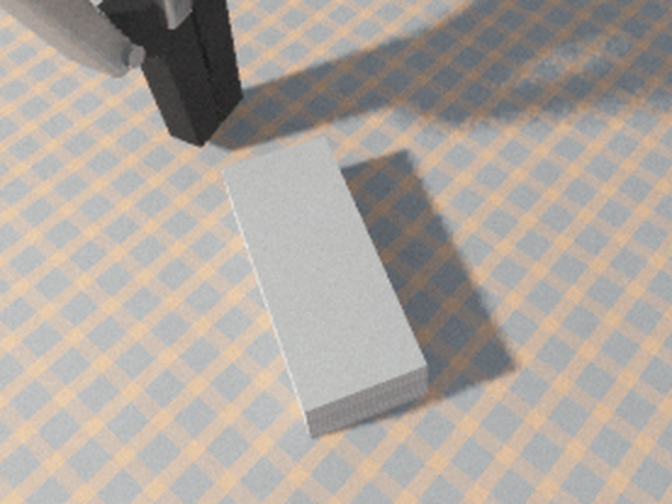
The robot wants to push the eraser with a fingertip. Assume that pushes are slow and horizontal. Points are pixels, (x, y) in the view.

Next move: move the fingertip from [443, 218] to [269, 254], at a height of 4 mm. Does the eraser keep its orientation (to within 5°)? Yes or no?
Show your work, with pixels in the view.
In the view, it goes mostly left.
The center of mass is at [318, 275]. Projected to the push's height, it's at [319, 281].
The push's line passes above the center of mass.
Pushing left, above the center of mass, turns it counterclockwise.
Answer: No
